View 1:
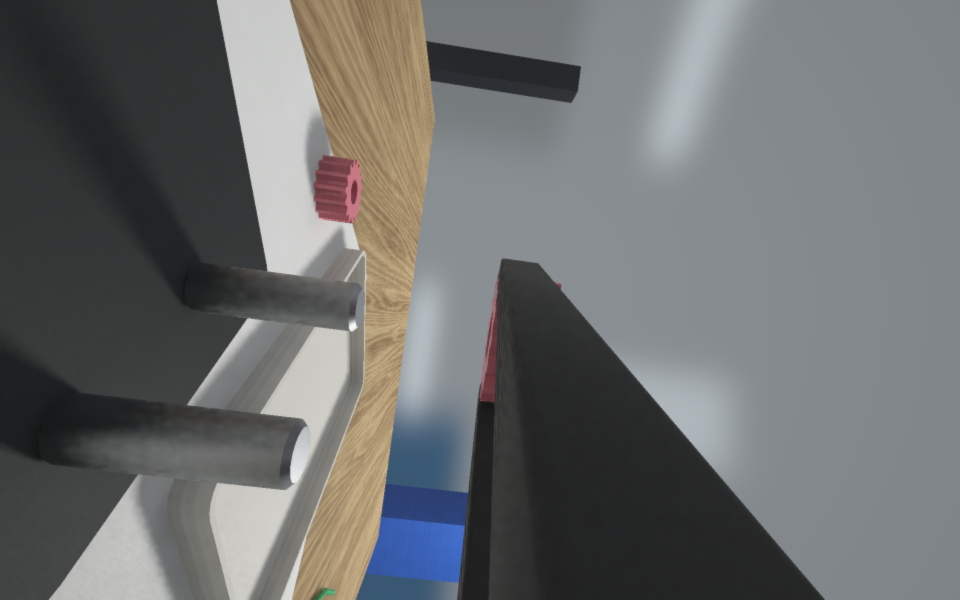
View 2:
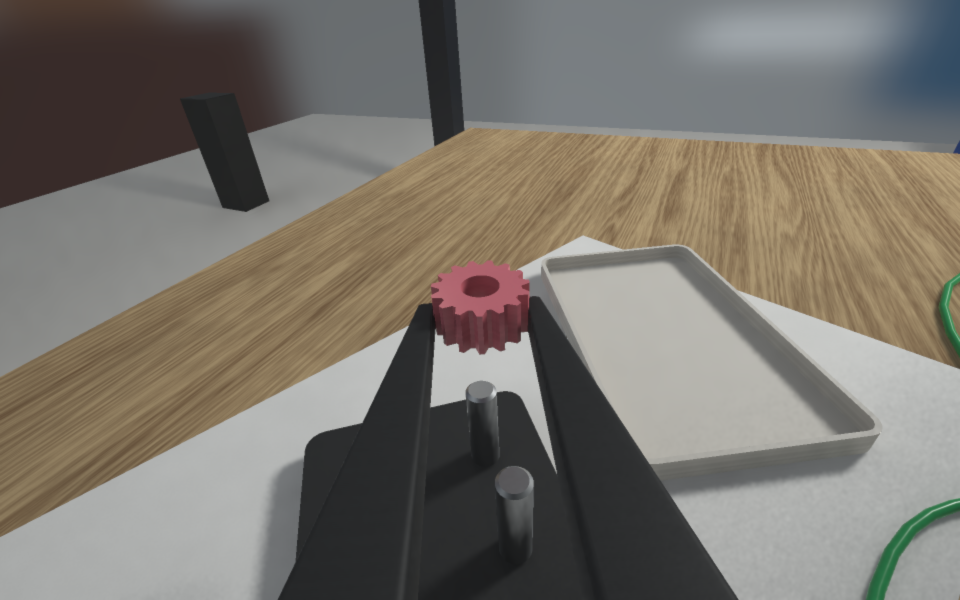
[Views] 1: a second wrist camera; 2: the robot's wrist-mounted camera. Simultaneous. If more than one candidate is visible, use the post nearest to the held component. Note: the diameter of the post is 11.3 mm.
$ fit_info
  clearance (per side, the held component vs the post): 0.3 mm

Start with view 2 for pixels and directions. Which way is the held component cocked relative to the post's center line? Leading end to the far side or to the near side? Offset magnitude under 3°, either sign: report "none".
none

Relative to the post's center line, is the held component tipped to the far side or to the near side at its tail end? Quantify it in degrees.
near side, 2°

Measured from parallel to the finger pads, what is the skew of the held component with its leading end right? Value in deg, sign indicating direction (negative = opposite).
0

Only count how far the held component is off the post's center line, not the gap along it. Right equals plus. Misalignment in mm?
2 mm

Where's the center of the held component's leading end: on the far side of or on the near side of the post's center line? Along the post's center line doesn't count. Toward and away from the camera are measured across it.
near side

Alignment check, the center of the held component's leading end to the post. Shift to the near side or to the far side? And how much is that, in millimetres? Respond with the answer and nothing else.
far side, 2 mm

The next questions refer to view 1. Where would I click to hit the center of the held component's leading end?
(489, 336)

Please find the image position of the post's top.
(360, 308)

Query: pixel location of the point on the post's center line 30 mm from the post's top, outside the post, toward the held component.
(487, 324)

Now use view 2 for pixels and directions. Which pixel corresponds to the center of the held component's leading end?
(482, 322)

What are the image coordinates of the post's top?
(480, 389)

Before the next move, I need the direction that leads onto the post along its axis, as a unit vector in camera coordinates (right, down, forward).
[0.05, 0.83, 0.56]

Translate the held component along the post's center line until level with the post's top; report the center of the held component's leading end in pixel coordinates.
(486, 391)

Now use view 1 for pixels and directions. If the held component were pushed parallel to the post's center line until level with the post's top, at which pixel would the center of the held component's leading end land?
(358, 319)

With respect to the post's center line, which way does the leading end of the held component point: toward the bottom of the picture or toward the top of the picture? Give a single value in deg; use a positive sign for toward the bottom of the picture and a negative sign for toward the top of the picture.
-1

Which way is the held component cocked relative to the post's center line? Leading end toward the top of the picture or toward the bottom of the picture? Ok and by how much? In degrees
up, 1°
